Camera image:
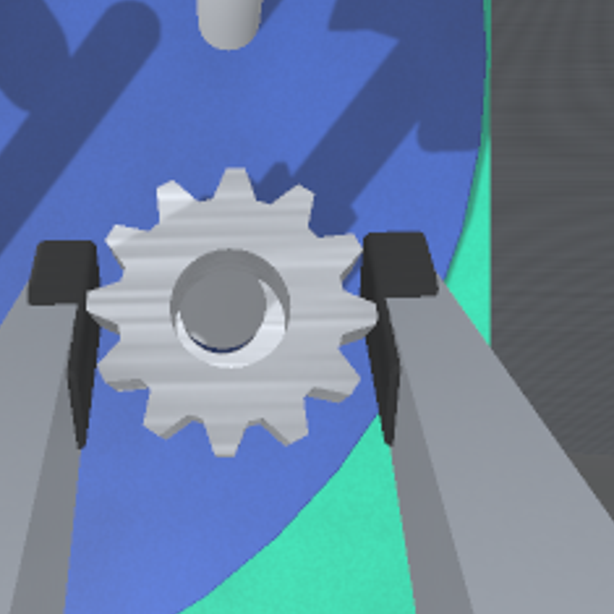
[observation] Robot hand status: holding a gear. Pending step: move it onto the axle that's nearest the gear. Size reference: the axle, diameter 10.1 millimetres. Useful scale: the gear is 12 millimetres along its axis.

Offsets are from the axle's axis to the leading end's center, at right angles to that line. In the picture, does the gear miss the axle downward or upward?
It misses downward in the picture.
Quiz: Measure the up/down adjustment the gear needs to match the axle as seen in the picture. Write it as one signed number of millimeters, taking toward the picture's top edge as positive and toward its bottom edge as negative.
+2.4 mm
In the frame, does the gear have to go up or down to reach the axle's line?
It has to go up in the frame.
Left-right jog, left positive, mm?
0.9 mm
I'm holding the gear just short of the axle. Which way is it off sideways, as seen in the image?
Right.
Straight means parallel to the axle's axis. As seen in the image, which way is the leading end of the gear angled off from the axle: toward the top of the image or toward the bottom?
bottom
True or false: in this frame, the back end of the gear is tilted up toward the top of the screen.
True
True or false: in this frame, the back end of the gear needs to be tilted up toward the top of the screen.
False
